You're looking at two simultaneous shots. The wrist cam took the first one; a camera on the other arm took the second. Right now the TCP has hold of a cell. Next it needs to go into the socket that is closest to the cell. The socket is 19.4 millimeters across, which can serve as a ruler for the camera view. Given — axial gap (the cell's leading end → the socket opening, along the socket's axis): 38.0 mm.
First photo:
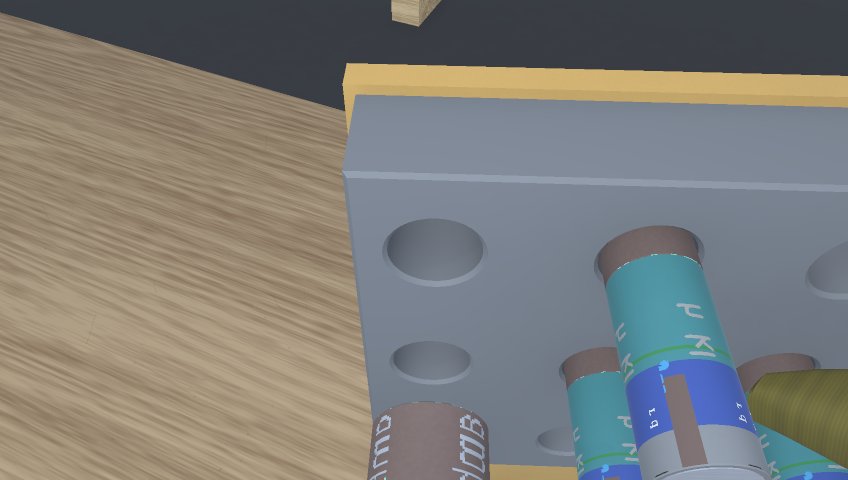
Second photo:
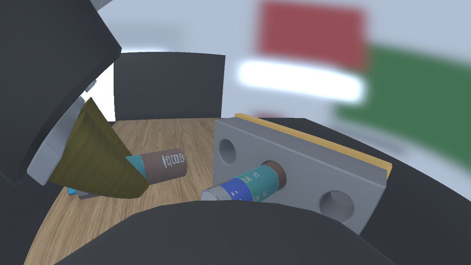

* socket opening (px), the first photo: (434, 254)
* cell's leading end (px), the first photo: (430, 429)
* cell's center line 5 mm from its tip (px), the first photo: (429, 459)
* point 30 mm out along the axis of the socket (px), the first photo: (430, 390)
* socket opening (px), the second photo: (226, 152)
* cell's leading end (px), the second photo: (180, 162)
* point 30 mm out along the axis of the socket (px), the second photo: (191, 162)
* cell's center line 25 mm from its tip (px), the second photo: (142, 170)
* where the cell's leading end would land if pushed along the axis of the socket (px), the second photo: (226, 149)
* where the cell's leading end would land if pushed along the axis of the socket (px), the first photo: (435, 247)
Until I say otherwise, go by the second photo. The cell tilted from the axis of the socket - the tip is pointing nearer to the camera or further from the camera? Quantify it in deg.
further, 1°
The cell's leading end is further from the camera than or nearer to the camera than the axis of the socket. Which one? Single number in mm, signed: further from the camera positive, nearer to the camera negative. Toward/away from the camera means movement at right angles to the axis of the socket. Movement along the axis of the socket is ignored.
-1.3
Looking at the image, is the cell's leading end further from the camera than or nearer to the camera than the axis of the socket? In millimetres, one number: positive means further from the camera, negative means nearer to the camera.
-1.3
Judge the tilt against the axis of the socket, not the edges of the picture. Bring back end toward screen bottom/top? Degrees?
Toward screen bottom, 2°
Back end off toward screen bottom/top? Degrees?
Toward screen top, 2°
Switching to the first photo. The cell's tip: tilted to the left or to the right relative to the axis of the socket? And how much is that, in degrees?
0°
